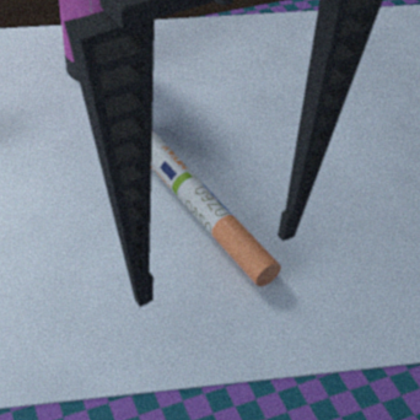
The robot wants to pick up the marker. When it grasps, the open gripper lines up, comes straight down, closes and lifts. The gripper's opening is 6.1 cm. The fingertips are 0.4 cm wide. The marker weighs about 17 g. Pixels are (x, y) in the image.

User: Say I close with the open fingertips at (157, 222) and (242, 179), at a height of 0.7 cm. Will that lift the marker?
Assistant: Yes
